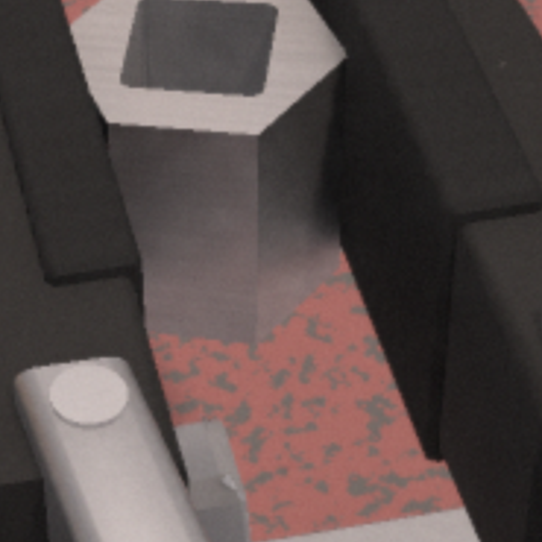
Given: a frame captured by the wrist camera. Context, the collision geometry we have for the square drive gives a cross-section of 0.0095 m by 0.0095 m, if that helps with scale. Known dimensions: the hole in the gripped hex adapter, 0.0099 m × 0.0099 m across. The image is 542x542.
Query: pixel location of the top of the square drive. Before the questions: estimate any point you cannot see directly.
[175, 455]
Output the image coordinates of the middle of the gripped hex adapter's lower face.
[203, 256]
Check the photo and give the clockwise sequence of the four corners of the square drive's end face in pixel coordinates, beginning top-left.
[119, 429], [211, 412], [234, 481], [139, 498]
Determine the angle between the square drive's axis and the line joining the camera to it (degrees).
40°
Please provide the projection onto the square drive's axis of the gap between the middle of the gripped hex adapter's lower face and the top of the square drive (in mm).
23.9 mm
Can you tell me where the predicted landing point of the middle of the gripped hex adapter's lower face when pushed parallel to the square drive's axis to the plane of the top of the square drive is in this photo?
[225, 452]
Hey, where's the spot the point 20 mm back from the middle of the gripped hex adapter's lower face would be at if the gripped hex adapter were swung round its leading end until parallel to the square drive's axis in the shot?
[181, 65]
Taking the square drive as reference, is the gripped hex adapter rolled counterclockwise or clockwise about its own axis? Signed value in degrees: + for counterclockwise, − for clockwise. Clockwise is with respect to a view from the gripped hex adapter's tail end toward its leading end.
-21
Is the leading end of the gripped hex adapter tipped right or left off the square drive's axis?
left
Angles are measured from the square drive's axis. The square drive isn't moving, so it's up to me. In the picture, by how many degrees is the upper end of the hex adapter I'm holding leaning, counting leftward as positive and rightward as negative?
-3°
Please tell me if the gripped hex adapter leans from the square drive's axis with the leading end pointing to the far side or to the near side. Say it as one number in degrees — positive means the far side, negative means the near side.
+2
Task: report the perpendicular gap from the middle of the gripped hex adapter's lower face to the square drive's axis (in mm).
4.0 mm
